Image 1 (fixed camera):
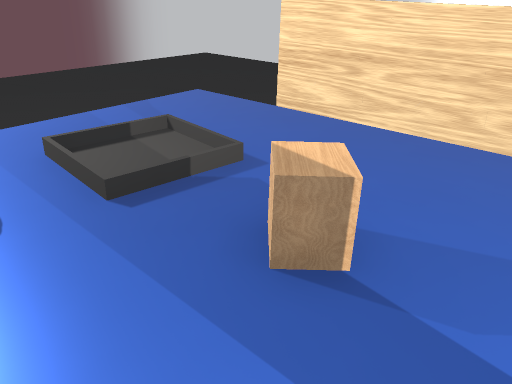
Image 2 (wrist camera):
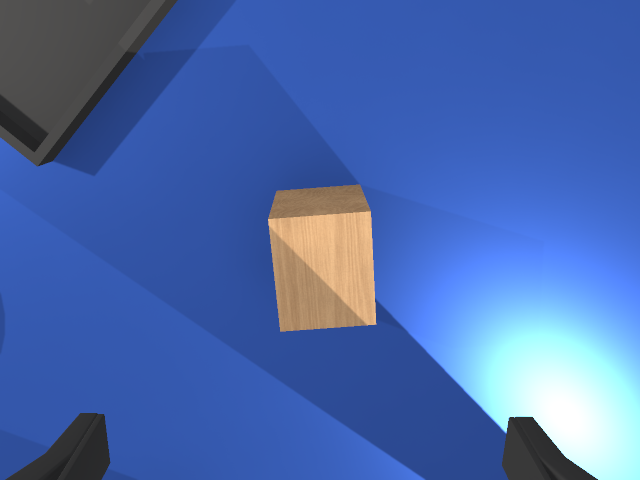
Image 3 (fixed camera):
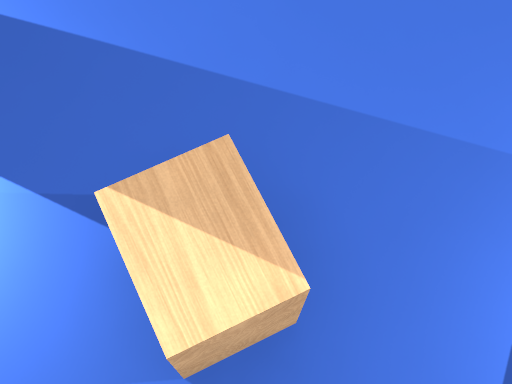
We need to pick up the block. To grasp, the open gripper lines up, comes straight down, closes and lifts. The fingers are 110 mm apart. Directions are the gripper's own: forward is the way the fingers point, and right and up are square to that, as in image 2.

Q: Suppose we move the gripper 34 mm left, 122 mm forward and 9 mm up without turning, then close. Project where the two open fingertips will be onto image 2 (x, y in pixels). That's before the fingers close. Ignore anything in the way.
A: (126, 257) and (352, 260)

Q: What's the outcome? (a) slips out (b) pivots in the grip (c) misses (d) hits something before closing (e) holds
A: d

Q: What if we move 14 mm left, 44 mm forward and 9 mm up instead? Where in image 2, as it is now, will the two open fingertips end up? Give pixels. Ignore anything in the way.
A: (109, 332) and (425, 336)

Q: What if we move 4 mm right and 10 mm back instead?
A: (109, 464) and (533, 466)

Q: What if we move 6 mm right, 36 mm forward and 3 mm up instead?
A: (164, 360) and (488, 364)

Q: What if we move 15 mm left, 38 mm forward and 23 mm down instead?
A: (110, 421) and (418, 424)

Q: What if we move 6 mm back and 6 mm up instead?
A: (97, 432) and (514, 435)

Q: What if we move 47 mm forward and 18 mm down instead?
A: (159, 395) and (455, 397)
